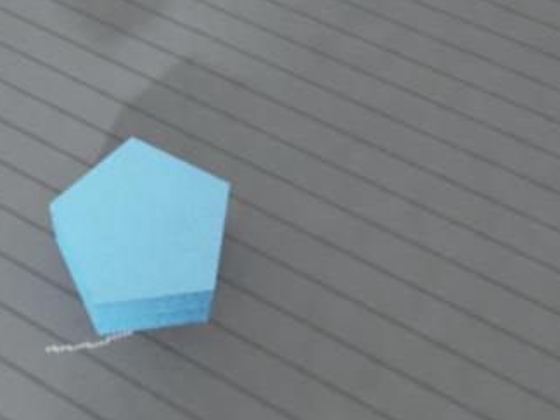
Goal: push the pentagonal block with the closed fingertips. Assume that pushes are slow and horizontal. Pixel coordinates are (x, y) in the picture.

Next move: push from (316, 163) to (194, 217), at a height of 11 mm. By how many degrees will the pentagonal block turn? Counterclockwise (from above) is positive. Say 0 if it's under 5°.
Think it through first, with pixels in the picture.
In the picture, it goes mostly left.
The center of mass is at (143, 240). Projected to the push's height, it's at (143, 235).
The push's line passes through the center of mass.
Pushing left, through the center of mass, slides it with almost no turn.
Answer: 0
